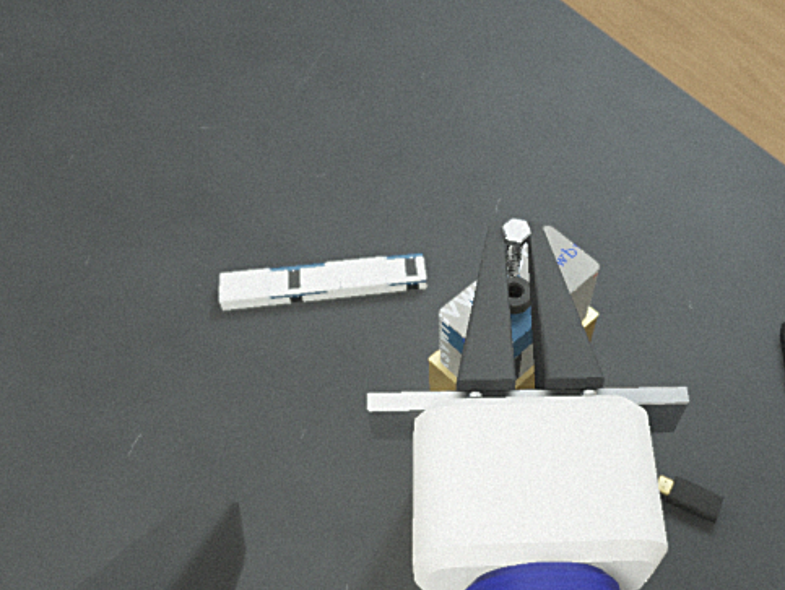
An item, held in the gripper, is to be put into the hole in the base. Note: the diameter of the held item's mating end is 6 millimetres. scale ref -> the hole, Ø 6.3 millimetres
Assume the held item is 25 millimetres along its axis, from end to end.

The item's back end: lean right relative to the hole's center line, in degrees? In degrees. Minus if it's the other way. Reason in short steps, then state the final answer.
Bottom at (512, 270)
20 mm back along its center line: (515, 238)
If it were straight, that would be at (515, 238)
The difference has a component of 0.0 px right
At about 2.81 px/mm, that's 0.0 / 2.81 = 0.0 mm
Its back end leans asin(0.0 / 20) = 0° that way
=> 0

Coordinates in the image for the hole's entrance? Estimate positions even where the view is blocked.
(514, 290)

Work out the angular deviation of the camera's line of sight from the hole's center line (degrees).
34

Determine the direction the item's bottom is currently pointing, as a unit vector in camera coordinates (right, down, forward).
[-0.07, 0.56, 0.82]

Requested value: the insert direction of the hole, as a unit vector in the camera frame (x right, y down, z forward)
[-0.07, 0.56, 0.82]

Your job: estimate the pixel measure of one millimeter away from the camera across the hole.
2.1

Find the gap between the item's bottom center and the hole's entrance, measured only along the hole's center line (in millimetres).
12.5

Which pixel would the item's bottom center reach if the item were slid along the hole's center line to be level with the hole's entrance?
(510, 289)

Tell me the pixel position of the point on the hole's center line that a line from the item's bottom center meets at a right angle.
(516, 272)
